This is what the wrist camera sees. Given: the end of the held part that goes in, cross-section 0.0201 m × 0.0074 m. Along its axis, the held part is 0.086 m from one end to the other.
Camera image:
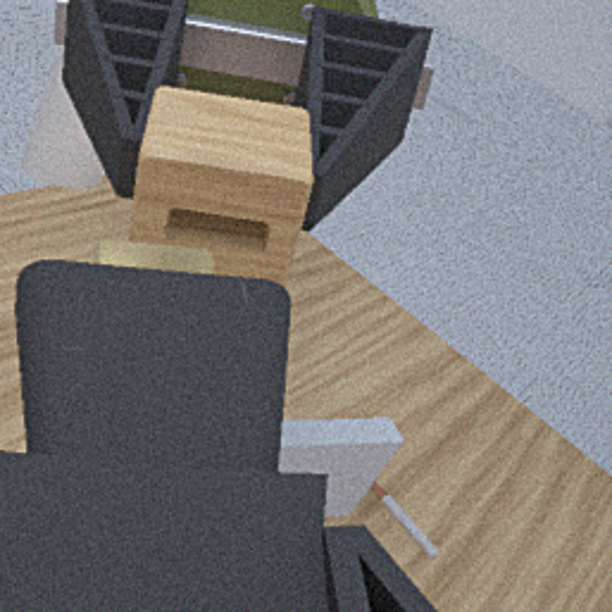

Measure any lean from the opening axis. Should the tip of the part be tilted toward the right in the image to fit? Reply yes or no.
yes
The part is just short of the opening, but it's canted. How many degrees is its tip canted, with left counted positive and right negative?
+7°
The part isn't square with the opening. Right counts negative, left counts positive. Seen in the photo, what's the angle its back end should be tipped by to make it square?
7°
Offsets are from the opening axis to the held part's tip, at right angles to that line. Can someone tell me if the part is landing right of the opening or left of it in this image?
It's landing left of it.
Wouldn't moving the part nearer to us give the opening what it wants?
No
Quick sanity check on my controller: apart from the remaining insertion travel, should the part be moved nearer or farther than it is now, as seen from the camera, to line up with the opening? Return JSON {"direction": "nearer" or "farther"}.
{"direction": "farther"}
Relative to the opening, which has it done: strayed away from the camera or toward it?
toward
